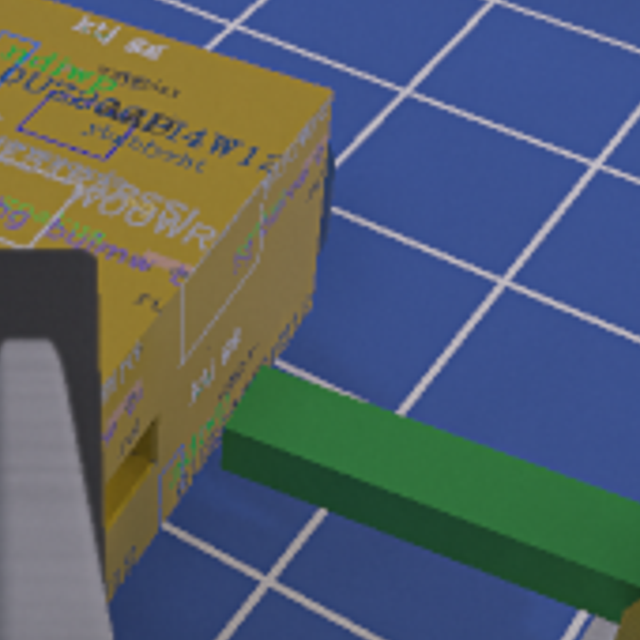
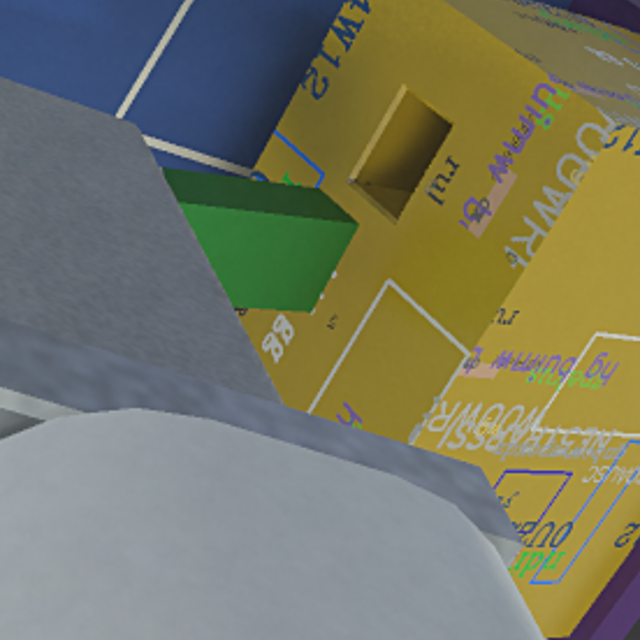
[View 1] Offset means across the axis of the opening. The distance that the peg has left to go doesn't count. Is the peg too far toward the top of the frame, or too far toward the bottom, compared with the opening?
Too far toward the top
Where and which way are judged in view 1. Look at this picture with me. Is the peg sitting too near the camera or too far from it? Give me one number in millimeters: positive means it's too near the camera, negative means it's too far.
-5.5 mm
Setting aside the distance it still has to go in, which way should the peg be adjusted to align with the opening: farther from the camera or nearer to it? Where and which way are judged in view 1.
Nearer
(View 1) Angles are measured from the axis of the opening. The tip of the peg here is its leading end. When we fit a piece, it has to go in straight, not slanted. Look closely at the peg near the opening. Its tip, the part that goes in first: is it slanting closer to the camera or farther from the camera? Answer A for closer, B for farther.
A
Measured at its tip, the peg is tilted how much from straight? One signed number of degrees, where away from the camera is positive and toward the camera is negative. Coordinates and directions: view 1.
-2°
